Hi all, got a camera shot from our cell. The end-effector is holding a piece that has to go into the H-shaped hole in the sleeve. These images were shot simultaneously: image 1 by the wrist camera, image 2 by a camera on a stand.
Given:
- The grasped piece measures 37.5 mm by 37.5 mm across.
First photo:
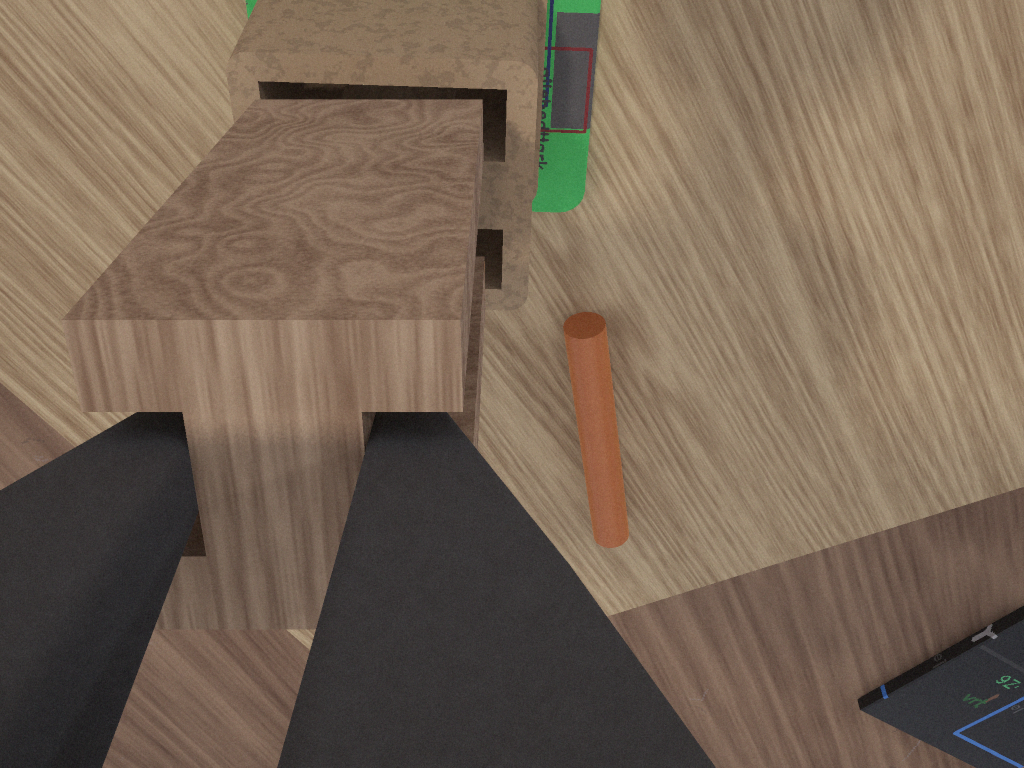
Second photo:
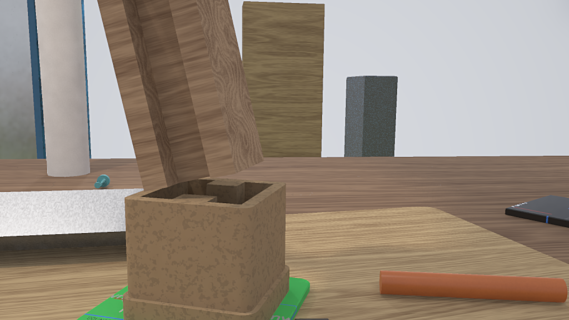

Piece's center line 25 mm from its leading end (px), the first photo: (357, 262)
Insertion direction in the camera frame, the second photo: [-0.01, 0.99, 0.15]
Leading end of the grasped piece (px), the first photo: (375, 208)
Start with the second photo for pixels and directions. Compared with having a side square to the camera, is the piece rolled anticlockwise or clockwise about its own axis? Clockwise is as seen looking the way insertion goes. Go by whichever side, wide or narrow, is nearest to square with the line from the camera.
Clockwise
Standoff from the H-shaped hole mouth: 6.3 mm
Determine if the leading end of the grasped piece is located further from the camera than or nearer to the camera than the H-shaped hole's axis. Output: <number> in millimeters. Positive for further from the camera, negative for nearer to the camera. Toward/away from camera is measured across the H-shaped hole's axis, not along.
-1.1
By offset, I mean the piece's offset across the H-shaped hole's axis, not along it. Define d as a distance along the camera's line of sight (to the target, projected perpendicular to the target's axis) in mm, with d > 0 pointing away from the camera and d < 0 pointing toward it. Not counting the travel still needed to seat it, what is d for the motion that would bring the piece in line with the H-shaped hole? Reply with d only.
1.1
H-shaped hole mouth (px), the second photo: (211, 189)
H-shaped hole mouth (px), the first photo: (388, 192)
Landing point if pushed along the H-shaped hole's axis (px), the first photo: (379, 189)
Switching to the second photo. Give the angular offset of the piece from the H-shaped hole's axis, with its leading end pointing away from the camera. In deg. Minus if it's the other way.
-6.1
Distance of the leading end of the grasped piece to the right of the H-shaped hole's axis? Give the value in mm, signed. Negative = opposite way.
-1.2
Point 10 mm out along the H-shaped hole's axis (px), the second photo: (211, 165)
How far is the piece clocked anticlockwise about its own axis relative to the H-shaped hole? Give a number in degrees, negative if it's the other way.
1.7
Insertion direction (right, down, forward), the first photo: [0.02, -0.67, 0.74]
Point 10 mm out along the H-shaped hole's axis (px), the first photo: (382, 224)
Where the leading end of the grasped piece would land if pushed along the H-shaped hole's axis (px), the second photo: (208, 190)
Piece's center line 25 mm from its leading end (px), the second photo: (193, 114)
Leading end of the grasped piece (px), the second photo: (208, 175)
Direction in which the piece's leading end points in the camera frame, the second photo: [0.22, 0.97, 0.08]
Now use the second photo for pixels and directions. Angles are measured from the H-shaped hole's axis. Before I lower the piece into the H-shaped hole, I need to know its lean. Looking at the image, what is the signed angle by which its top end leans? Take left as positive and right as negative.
12.3°
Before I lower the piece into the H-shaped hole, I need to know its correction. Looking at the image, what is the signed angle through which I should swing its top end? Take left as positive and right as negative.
-12.3°
